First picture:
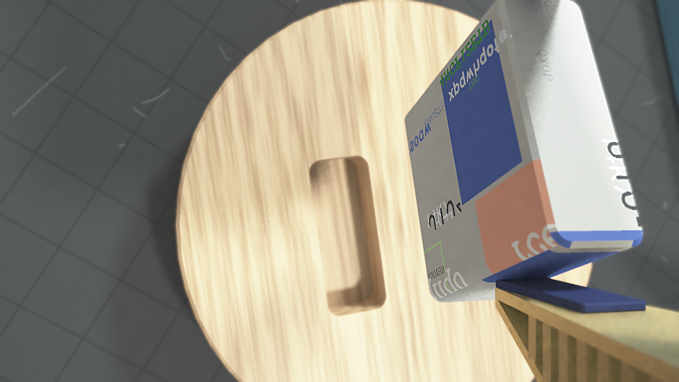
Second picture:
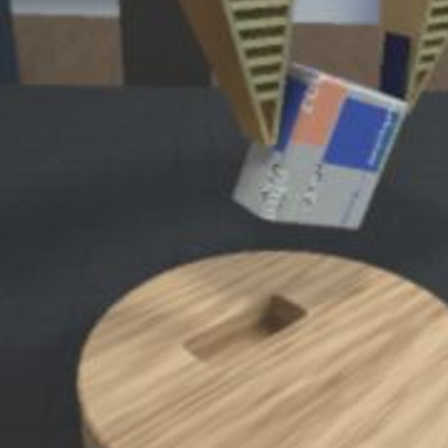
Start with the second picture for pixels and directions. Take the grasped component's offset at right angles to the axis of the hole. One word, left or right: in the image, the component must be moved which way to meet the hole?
left
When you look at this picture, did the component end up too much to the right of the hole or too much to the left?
right
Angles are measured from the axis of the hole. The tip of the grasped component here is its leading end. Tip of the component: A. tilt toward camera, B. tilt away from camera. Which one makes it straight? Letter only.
B
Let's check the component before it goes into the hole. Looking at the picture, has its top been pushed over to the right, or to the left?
Right
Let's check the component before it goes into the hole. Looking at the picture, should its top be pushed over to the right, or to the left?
Left
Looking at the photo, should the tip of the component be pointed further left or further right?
It should be pointed further right.
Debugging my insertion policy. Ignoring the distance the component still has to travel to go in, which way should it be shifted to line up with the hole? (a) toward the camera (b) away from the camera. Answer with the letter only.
b
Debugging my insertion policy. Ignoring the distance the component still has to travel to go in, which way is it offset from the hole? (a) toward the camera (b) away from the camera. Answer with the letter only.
a
